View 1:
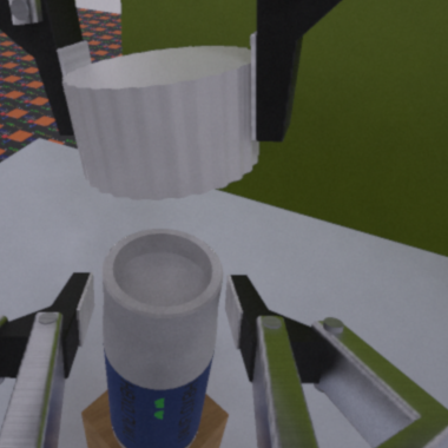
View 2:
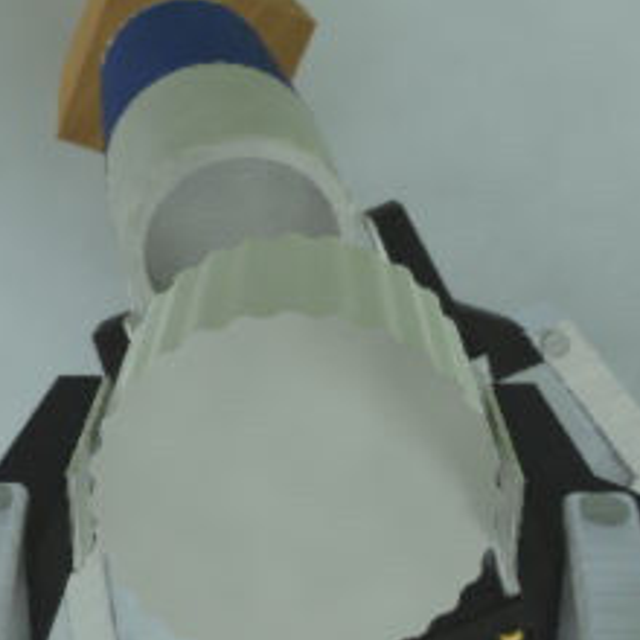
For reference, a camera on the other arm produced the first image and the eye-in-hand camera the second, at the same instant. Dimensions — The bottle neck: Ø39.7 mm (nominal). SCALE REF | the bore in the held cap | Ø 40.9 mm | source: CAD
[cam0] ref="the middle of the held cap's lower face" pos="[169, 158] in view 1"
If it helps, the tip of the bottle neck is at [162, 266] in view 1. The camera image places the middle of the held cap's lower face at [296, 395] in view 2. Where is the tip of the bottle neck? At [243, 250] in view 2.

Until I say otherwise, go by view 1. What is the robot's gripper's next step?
Tilt the held cap's back end 9° right and 8° towards the camera, pivoting on its leading end. Shift the held cap 1.7 mm away from the camera. Then push it straight on.
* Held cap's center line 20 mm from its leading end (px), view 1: [160, 80]
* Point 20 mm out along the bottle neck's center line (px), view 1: [165, 219]
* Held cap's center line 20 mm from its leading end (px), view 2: [295, 482]
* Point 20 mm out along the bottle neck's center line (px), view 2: [262, 307]
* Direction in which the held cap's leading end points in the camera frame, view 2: [0.01, -0.31, 0.95]
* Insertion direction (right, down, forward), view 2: [-0.18, -0.38, 0.91]
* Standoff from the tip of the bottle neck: 41.8 mm
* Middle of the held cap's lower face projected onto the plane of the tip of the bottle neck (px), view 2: [249, 257]
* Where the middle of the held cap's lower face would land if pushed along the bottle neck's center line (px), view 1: [163, 270]
